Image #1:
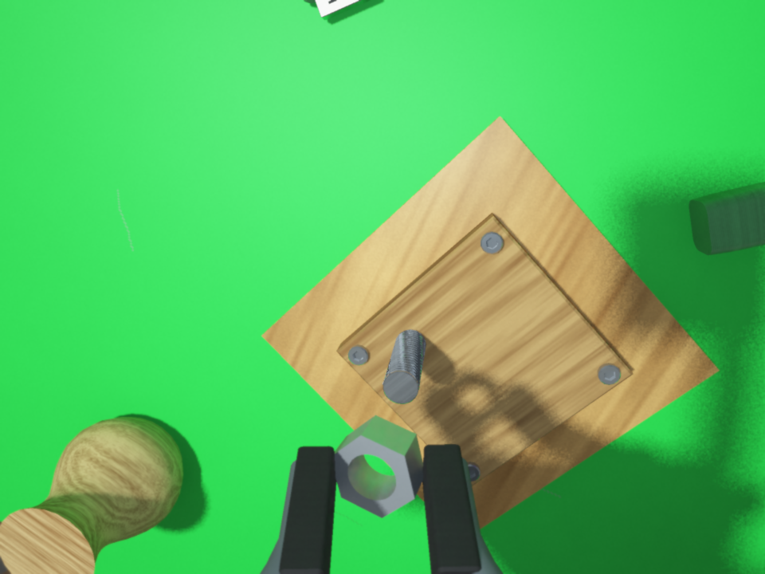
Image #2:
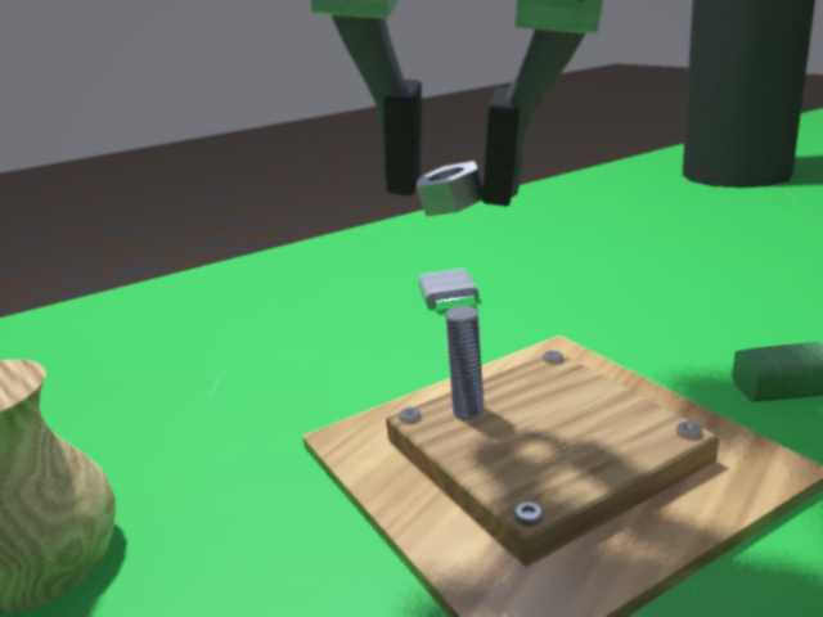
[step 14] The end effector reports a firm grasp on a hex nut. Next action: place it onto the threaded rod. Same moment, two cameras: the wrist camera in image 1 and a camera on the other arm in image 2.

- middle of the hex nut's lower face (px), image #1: [385, 454]
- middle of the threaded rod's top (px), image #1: [400, 388]
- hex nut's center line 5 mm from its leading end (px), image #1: [377, 467]
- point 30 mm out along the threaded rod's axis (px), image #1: [386, 450]
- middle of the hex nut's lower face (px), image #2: [454, 204]
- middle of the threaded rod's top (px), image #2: [461, 312]
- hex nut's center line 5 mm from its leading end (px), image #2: [449, 186]
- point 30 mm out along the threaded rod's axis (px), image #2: [454, 210]
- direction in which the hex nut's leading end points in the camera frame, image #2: [0.29, 0.88, 0.37]
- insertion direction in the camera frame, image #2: [0.09, 0.91, 0.41]
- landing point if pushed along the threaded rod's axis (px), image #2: [461, 312]
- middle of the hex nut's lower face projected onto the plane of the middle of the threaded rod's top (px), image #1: [400, 387]
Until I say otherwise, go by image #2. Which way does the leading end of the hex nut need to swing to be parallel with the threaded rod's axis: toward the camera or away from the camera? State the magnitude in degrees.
away, 1°
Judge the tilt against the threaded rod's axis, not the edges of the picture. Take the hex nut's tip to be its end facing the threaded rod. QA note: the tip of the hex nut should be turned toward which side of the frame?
Left
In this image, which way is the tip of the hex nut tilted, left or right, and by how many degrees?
Right, 12 degrees
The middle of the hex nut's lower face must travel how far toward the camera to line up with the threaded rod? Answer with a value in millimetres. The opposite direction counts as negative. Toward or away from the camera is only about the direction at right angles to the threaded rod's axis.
0
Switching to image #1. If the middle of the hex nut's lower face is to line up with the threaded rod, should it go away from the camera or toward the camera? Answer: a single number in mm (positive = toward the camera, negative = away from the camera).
0
